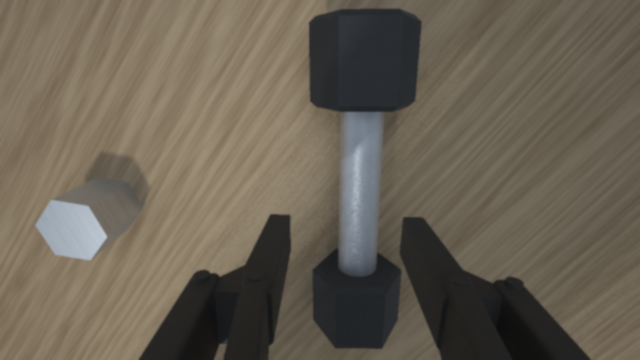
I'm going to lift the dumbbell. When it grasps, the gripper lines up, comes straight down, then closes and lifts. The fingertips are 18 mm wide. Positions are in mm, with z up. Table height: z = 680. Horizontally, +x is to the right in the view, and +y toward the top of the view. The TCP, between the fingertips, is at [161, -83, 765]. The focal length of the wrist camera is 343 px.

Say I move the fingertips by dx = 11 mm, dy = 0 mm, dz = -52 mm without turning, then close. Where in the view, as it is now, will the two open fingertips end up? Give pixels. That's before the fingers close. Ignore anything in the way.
[319, 190] and [402, 192]

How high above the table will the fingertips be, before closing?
32 mm

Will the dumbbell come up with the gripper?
No
